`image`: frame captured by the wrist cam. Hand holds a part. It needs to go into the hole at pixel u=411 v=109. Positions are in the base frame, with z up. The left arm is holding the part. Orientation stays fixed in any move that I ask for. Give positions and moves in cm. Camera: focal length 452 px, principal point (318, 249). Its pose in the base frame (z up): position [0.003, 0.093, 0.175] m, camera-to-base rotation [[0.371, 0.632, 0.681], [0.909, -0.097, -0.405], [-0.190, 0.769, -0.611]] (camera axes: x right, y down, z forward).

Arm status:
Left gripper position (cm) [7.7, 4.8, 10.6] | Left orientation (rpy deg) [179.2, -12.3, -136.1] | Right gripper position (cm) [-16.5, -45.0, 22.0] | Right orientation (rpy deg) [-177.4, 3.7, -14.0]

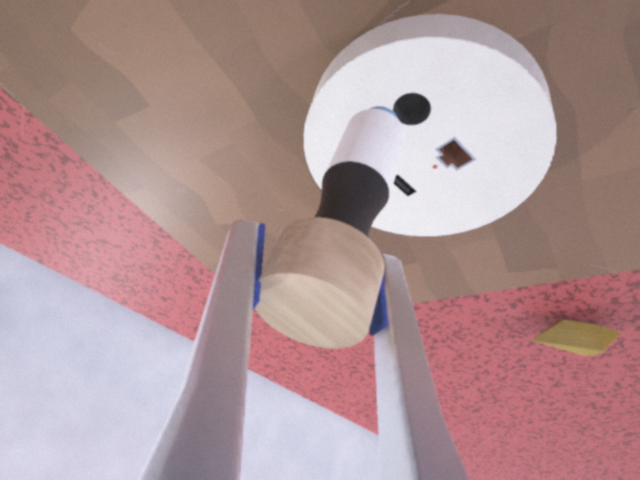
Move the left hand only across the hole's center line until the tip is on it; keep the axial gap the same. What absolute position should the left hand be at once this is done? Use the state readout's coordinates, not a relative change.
[8.6, 5.5, 10.6]

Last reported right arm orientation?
[-177.4, 3.7, -14.0]

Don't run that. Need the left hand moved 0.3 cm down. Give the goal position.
[7.7, 4.8, 10.3]
